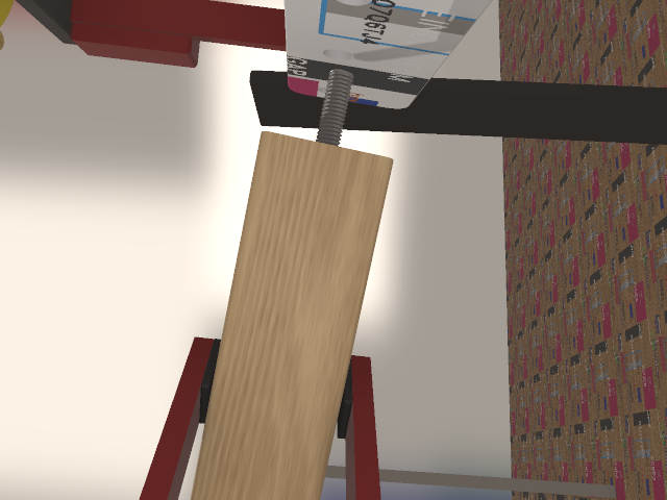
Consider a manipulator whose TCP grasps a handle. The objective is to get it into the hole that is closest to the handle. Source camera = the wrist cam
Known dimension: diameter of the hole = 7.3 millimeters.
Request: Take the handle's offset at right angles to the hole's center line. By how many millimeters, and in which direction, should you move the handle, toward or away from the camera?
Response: 3.1 mm toward the camera
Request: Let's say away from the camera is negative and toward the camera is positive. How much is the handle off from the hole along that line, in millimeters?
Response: -3.1 mm
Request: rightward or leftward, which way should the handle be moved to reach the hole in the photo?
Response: leftward
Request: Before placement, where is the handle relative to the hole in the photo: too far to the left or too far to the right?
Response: It's too far to the right.
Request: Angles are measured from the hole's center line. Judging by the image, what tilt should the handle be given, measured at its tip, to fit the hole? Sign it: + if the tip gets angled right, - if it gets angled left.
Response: -3°
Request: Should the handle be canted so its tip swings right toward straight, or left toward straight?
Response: Left
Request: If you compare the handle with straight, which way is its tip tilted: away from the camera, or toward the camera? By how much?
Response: Away from the camera, 3 degrees
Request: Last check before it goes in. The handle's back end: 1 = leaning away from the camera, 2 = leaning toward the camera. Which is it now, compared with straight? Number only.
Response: 2
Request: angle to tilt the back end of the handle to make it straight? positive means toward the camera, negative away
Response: -3°
